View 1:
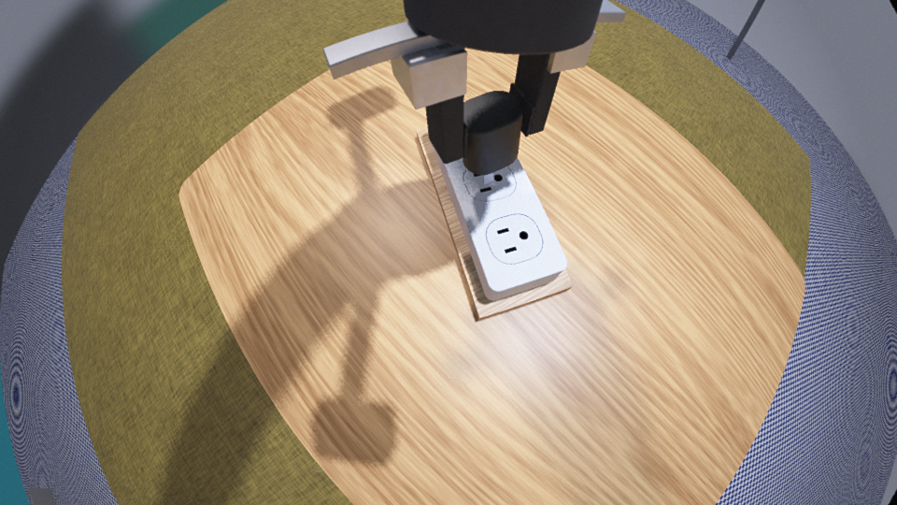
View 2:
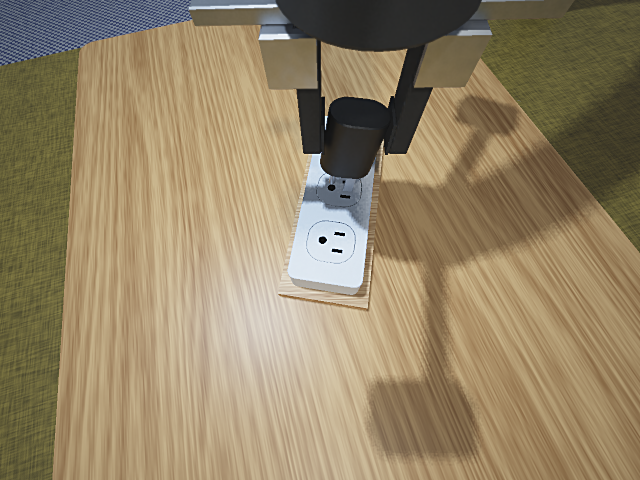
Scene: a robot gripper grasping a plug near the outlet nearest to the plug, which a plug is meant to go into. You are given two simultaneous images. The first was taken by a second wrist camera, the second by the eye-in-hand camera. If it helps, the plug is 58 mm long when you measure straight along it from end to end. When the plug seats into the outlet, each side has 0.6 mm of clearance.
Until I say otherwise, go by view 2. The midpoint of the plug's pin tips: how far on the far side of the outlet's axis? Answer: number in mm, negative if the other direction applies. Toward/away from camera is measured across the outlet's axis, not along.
-0.9
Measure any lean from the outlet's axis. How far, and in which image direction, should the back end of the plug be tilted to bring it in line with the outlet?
8° to the left
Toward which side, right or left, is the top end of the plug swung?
right
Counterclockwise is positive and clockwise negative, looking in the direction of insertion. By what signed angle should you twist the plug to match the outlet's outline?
-8°
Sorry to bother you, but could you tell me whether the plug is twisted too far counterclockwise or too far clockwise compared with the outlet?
Counterclockwise
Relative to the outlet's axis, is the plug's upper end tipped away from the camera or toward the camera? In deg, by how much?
Away, 4°
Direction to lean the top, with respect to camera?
Toward the camera.
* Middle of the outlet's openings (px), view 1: [489, 179]
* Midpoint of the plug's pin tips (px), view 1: [490, 170]
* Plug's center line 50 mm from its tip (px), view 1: [489, 121]
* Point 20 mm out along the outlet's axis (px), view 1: [492, 161]
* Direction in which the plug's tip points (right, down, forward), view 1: [0.14, 0.27, 0.95]
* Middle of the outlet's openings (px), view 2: [339, 188]
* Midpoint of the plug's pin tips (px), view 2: [339, 182]
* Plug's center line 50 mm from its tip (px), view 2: [356, 125]
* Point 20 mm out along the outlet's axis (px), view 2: [340, 171]
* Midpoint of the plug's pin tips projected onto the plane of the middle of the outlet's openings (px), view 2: [339, 189]
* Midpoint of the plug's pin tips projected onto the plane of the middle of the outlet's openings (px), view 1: [489, 178]
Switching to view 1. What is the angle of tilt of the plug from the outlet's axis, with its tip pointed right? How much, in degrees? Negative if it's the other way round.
+4
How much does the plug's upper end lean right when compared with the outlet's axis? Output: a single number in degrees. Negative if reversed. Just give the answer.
-4
